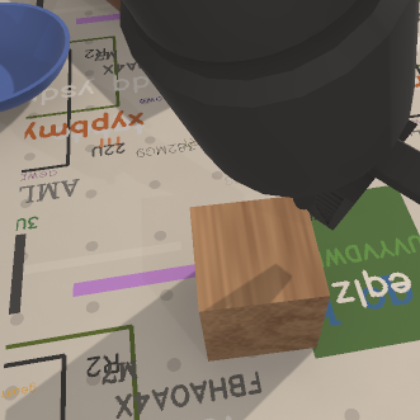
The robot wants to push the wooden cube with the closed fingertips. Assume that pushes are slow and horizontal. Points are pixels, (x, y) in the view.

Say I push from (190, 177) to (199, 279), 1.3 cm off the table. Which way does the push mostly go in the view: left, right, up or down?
down

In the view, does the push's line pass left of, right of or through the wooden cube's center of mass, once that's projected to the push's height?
Left of it

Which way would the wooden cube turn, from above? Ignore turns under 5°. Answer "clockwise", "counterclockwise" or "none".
counterclockwise
